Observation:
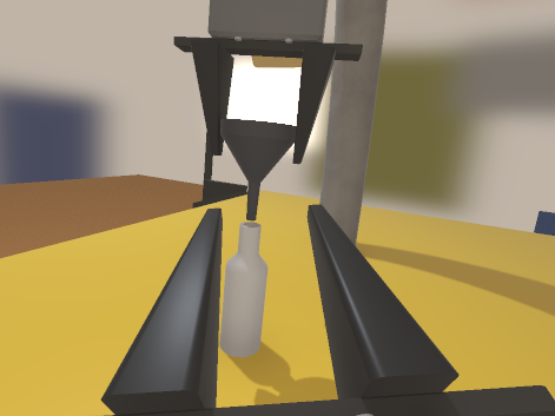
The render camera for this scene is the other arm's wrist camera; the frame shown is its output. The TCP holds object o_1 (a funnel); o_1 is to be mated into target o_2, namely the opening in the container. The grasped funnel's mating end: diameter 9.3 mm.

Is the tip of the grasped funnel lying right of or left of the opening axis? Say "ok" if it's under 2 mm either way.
ok
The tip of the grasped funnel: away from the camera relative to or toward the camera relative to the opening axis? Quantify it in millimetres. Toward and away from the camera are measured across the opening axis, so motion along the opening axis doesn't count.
Hard to tell from this view: probably between 0 mm and 15 mm away. A closer look or another angle would help.
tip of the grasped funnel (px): [251, 219]
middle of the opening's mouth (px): [250, 224]
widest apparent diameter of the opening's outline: 14 px
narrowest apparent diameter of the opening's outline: 4 px
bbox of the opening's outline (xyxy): [243, 222, 257, 226]
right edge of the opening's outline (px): [257, 225]
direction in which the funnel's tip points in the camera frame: [-0.09, 0.98, 0.18]
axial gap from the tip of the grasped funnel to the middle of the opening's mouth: 3 mm
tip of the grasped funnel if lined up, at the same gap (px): [250, 221]
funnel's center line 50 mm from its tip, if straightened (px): [256, 153]
